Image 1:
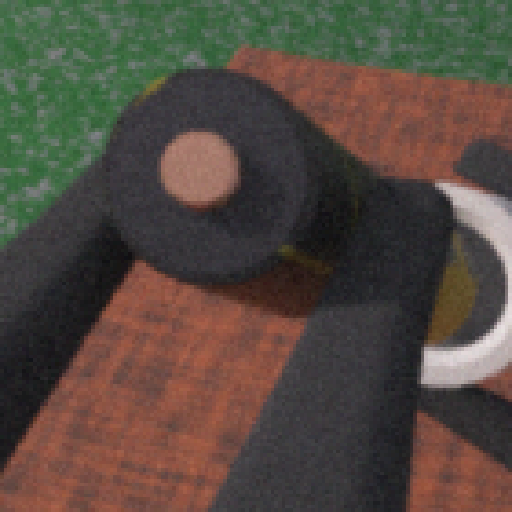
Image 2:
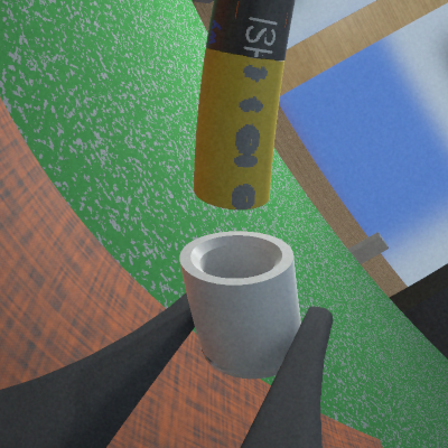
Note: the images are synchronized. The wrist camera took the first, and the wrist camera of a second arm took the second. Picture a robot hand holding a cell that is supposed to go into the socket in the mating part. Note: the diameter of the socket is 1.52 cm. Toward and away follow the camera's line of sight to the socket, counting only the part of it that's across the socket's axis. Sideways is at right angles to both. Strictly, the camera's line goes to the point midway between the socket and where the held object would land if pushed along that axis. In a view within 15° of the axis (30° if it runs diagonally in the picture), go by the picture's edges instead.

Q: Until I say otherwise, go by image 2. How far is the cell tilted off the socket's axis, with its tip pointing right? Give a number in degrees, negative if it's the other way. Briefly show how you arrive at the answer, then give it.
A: Tip at (231, 194)
30 mm back along its center line: (249, 30)
If it were straight, that would be at (229, 28)
The difference has a component of 19.1 px right
At about 5.54 px/mm, that's 19.1 / 5.54 = 3.4 mm
Its back end leans asin(3.4 / 30) = 7° that way, so its tip points left
Answer: -7

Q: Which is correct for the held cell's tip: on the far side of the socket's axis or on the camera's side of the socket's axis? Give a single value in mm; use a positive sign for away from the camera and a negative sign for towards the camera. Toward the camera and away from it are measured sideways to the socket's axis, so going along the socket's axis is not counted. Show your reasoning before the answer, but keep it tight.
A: Image 2: tip at (231, 194), socket at (236, 254)
Image 1: tip at (402, 280), socket at (433, 283)
Let g be the gap along the axis, d the offset away from image 2's camera, and s the offset to the right in image 2
s ≈ 0.3 mm
In image 2 it looks 11.0 mm out along the axis: 0.88 g + 0.47 d = 11.0
In image 1 it looks 2.9 mm out along the axis: 0.27 g + 0.96 d + 0.01 s = 2.9
Solving: g = 12.8 mm, d = -0.6 mm
Answer: -0.6

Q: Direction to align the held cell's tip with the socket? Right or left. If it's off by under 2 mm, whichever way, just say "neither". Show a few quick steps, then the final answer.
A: Tip at (231, 194), socket at (236, 254)
Gap along the axis ≈ 12.8 mm
Pushed straight in, it lands at (238, 256)
Its miss has a component of 1.6 px right
Scale that way ≈ 5.04 px/mm
Offset = 1.6 / 5.04 = 0.3 mm
Answer: neither
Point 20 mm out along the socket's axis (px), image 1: (372, 282)
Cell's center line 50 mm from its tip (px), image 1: (205, 173)
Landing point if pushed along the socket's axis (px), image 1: (439, 281)

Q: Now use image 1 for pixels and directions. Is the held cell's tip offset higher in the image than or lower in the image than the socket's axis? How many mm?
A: Higher, 0.3 mm
